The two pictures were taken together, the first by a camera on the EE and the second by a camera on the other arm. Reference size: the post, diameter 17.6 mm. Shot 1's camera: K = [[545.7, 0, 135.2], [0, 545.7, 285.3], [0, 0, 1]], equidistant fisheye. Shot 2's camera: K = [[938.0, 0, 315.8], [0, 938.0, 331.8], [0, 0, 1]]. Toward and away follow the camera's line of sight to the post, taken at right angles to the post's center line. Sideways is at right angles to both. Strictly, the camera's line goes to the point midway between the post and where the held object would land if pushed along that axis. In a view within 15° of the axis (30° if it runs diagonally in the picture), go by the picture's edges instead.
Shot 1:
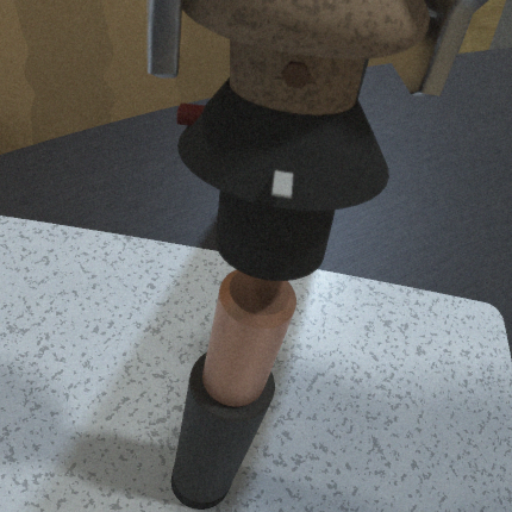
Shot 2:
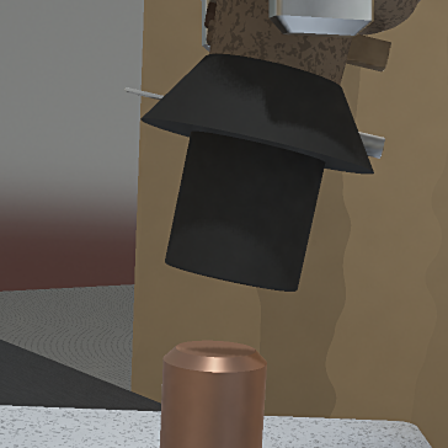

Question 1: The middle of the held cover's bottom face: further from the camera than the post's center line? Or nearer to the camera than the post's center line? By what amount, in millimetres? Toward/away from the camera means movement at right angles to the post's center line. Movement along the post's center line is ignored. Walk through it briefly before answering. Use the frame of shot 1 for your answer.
Shot 1: bottom at (270, 245), post at (259, 290)
Shot 2: bottom at (231, 277), post at (216, 348)
Let g be the gap along the axis, d the offset away from shot 1's camera, and s the offset to the right in shot 1
s ≈ -0.4 mm
In shot 1 it looks 9.4 mm out along the axis: 0.64 g + 0.77 d = 9.4
In shot 2 it looks 12.1 mm out along the axis: 0.98 g - 0.02 d - 0.21 s = 12.1
Solving: g = 12.3 mm, d = 2.0 mm
=> further, 2.0 mm
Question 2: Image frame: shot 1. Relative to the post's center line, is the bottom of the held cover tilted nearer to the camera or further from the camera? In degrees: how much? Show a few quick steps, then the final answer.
If it were straight, the held cover would be seen about 45° from end-on
It's seen about 53° from end-on
Its top leans 53 - 45 = 8° further from the camera, so its bottom points nearer to the camera
=> nearer, 8°
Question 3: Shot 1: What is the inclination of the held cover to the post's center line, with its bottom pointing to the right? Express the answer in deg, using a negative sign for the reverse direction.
+4
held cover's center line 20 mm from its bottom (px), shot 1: (283, 159)
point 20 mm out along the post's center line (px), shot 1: (277, 225)
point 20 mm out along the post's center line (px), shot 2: (222, 230)
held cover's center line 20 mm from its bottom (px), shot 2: (256, 158)
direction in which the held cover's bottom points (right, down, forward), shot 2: [-0.22, 0.97, 0.11]
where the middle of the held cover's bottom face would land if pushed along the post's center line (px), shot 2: (227, 349)
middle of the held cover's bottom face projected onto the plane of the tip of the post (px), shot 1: (259, 283)
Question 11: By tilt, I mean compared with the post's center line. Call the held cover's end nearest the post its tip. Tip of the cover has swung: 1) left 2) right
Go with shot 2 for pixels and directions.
1
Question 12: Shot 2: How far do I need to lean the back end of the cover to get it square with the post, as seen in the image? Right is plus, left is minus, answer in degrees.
-9°
